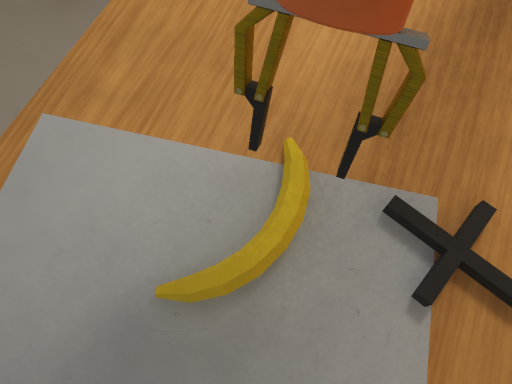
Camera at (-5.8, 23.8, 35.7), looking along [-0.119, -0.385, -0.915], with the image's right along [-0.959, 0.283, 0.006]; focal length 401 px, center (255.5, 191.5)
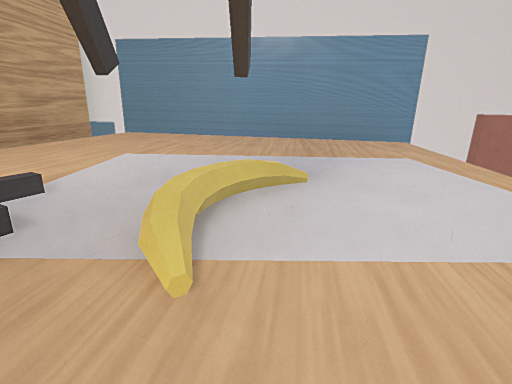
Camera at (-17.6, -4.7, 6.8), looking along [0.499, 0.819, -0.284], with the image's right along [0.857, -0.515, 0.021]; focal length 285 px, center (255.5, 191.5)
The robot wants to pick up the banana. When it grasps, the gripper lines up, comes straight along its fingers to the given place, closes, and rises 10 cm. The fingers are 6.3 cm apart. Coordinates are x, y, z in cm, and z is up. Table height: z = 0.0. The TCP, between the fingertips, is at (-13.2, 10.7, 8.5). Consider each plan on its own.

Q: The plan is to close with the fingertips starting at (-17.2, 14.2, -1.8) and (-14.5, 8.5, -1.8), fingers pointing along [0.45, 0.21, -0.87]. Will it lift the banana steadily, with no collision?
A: No.

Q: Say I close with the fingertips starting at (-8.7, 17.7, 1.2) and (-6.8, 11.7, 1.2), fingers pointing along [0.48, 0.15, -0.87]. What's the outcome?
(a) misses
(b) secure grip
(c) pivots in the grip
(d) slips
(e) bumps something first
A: b

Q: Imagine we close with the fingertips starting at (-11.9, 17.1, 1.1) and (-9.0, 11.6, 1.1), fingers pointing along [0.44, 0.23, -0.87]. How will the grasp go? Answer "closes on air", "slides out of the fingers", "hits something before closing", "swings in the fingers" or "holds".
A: holds

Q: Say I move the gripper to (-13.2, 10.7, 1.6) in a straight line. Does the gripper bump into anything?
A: No
